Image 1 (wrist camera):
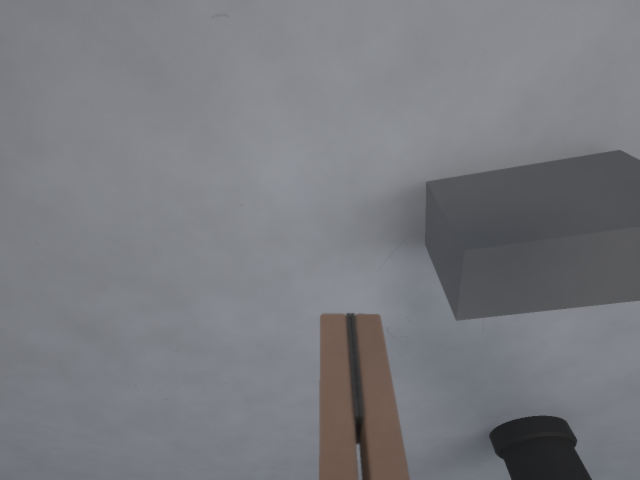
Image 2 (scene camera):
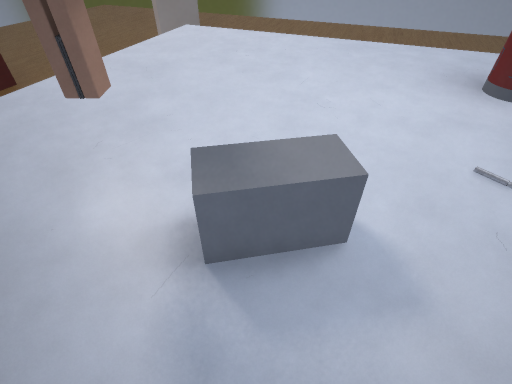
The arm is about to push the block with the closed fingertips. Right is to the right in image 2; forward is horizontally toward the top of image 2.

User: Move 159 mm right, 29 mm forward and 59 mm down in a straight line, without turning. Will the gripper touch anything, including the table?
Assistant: Yes.
